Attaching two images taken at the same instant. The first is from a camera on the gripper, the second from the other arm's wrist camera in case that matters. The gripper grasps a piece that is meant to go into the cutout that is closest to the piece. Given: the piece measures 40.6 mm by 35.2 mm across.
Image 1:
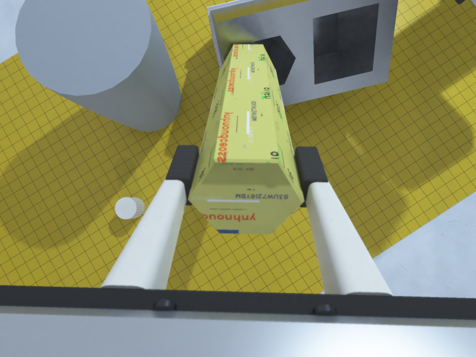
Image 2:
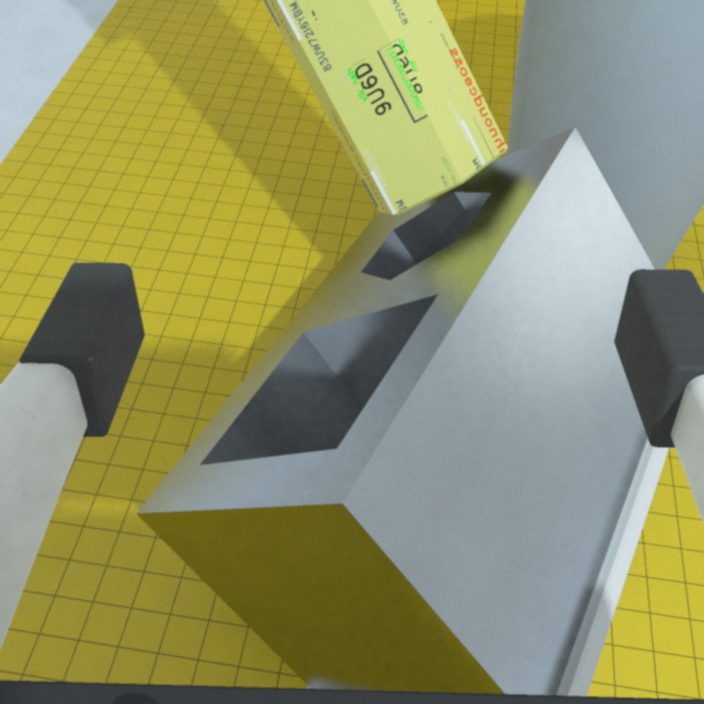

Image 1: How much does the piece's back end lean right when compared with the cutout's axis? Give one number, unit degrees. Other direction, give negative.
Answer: -10

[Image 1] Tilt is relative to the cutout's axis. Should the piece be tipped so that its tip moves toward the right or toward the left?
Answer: Its tip should move toward the left.

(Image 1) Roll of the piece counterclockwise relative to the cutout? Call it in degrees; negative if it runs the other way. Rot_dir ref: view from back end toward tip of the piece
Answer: -10

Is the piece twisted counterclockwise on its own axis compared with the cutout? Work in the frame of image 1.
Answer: No

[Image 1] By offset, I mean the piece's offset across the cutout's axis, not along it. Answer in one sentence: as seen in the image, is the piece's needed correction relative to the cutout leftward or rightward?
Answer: Its needed correction is rightward.

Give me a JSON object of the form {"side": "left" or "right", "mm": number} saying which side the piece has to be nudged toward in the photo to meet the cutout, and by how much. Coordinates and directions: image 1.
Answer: {"side": "right", "mm": 16.8}

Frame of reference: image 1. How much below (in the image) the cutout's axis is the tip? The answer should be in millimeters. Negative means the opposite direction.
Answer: 2.2

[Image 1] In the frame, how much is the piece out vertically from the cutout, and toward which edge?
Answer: 2.2 mm, toward the bottom edge

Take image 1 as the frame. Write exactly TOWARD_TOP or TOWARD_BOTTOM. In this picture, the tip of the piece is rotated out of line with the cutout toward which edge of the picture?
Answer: TOWARD_TOP

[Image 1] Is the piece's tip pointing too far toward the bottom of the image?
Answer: No
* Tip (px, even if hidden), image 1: (247, 70)
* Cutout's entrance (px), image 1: (269, 64)
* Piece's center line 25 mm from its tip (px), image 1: (247, 82)
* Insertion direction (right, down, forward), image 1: [-0.13, -0.58, 0.81]
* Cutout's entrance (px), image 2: (423, 233)
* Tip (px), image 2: (442, 183)
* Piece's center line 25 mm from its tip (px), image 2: (399, 100)
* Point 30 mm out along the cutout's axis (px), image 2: (360, 140)
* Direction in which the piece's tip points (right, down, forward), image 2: [0.49, 0.84, 0.25]
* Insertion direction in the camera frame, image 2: [0.57, 0.74, 0.37]
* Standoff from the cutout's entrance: 5.0 mm
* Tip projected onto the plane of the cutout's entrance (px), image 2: (451, 198)
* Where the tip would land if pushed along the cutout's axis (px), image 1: (246, 68)

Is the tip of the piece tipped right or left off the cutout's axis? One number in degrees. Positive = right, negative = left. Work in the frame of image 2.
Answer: -6

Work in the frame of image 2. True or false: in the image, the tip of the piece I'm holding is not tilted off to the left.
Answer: False

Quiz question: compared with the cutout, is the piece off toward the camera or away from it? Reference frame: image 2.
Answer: Away from it

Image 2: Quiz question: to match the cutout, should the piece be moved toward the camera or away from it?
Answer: Toward it
